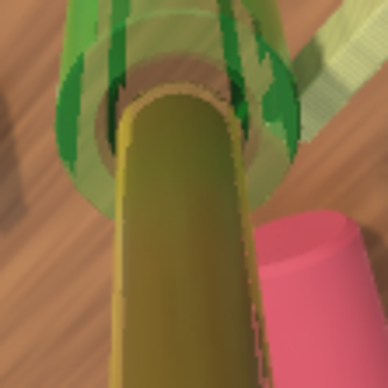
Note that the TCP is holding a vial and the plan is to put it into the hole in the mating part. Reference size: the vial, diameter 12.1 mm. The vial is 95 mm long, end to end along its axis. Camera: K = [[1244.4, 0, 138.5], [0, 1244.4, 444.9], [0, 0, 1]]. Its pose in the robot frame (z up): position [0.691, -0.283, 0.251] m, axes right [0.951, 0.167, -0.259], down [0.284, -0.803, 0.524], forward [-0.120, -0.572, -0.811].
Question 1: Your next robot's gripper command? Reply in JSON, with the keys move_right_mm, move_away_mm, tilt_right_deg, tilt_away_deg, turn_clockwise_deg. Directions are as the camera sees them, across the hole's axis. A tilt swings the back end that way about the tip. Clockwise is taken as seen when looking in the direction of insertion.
{"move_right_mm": 0.0, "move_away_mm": 0.0, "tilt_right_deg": 0, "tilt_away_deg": 0, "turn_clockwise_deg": 0}

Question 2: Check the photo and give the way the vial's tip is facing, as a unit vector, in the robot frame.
[-0.28, 0.09, -0.96]

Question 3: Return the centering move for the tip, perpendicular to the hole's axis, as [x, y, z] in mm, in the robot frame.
[0.0, 0.0, 0.0]
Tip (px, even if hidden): (178, 134)
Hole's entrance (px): (178, 131)
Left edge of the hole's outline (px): (106, 136)
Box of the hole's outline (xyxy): [106, 62, 250, 195]
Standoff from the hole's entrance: 0.6 mm
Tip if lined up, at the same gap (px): (178, 134)
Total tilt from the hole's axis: 0°
